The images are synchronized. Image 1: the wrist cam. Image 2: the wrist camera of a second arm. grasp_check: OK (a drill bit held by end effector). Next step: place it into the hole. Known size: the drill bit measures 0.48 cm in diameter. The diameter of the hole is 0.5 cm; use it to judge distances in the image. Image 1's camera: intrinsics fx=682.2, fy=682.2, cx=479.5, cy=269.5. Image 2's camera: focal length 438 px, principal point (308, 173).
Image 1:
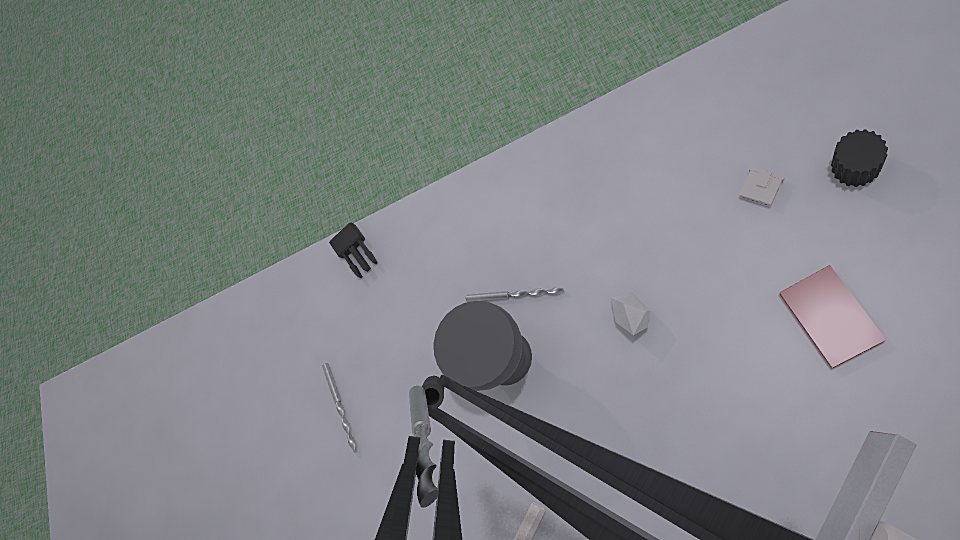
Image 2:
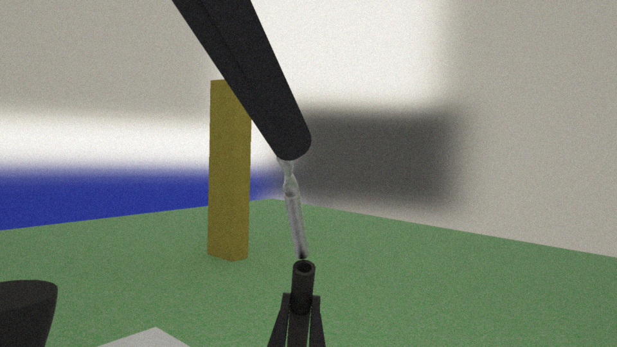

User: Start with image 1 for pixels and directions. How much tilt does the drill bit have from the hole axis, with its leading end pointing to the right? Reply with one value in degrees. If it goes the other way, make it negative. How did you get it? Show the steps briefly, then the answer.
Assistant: Leading end at (417, 392)
50 mm back along its center line: (425, 467)
If it were straight, that would be at (407, 412)
The difference has a component of 18.9 px to the right
At about 4.6 px/mm, that's 18.9 / 4.6 = 4.1 mm
Its rear end leans asin(4.1 / 50) = 5° that way, so its leading end points to the left
So: -5
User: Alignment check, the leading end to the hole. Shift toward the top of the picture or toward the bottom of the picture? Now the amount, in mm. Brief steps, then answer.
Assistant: Leading end at (417, 392), hole at (431, 396)
Gap along the axis ≈ 1.9 mm
Pushed straight in, it lands at (417, 392)
Its miss has a component of 4.1 px toward the top of the picture
Scale that way ≈ 3.45 px/mm
Offset = 4.1 / 3.45 = 1.2 mm
So: 1.2 mm down
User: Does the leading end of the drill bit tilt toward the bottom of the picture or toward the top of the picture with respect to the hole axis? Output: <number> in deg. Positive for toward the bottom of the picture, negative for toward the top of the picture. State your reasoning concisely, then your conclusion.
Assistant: Leading end at (417, 392)
50 mm back along its center line: (425, 467)
If it were straight, that would be at (407, 412)
The difference has a component of 56.2 px toward the bottom of the picture
At about 4.67 px/mm, that's 56.2 / 4.67 = 12.0 mm
Its rear end leans asin(12.0 / 50) = 14° that way, so its leading end points toward the top of the picture
So: -14
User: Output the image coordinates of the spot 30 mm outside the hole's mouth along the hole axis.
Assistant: (428, 407)
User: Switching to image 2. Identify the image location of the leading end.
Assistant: (302, 254)
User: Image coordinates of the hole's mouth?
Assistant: (304, 267)
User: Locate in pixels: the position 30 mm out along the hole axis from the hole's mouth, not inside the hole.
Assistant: (311, 191)
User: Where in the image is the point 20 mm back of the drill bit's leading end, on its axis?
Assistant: (295, 213)
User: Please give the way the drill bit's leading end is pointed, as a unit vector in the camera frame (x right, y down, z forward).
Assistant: [0.10, 0.74, 0.66]
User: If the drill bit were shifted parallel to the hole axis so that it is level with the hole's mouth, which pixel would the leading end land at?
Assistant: (302, 258)
